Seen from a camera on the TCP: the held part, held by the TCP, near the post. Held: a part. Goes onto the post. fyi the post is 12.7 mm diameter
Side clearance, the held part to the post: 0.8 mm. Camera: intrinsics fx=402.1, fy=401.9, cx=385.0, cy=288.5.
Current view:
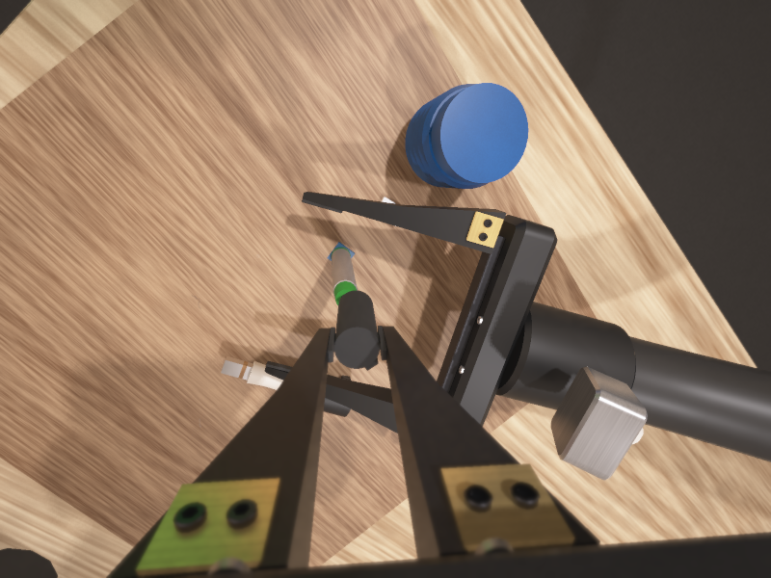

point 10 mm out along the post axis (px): (347, 312)
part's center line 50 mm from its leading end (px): (357, 348)
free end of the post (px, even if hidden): (346, 304)
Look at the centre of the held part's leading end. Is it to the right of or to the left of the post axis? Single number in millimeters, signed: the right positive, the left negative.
4.3
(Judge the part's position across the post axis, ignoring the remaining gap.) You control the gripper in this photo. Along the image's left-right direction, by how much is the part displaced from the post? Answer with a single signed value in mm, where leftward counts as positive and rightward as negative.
-4.3 mm
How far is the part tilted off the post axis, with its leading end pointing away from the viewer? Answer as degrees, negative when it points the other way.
4
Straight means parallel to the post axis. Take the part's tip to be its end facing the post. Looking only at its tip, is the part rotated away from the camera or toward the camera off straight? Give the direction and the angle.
Away from the camera, 4°
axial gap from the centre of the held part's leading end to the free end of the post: 3.6 mm
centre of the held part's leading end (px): (355, 306)
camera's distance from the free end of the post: 20.9 cm
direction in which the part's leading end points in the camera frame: [-0.08, -0.28, 0.96]
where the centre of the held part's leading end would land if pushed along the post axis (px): (355, 304)
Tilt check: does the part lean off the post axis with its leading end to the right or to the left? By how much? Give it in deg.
right, 3°
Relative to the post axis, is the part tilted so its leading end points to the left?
no
